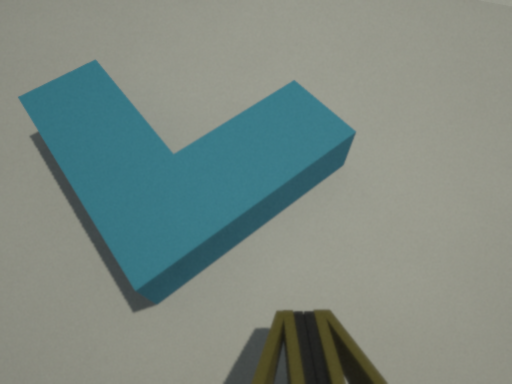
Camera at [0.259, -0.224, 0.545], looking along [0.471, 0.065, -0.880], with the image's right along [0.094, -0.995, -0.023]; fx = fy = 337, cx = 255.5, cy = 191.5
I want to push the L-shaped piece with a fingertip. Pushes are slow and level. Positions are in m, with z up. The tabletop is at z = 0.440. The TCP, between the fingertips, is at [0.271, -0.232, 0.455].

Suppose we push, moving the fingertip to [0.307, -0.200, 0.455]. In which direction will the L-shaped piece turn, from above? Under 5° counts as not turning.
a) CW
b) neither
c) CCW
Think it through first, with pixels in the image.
The push goes from [302, 320] to [201, 189].
In the image, it goes mostly up.
The center of mass is at [176, 165]. Projected to the push's height, it's at [172, 157].
The push's line passes through the center of mass.
Pushing up, through the center of mass, slides it with almost no turn.
Answer: b
